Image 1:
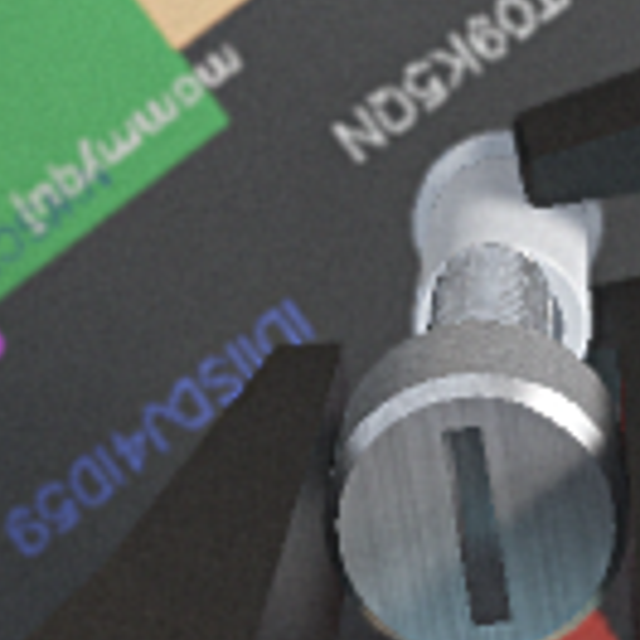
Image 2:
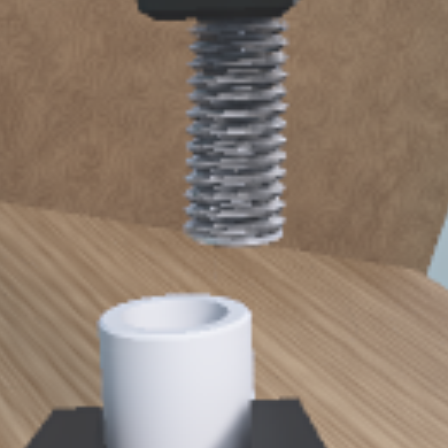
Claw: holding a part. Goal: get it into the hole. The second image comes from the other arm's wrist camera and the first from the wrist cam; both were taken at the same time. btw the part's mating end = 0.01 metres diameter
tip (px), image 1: (491, 298)
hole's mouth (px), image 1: (501, 327)
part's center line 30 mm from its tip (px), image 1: (480, 462)
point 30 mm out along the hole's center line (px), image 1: (489, 514)
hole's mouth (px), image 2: (174, 313)
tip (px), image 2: (233, 235)
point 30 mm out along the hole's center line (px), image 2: (159, 10)
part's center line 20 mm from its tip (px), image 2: (238, 32)
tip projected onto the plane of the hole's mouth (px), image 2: (237, 312)
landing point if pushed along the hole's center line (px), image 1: (494, 260)
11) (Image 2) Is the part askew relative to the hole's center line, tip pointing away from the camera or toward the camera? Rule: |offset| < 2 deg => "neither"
neither
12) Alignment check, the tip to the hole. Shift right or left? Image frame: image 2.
left
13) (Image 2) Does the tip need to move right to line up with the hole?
no
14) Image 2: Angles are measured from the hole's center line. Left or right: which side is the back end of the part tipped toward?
Right
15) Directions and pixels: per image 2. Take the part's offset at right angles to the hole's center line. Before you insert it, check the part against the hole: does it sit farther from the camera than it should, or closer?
Closer
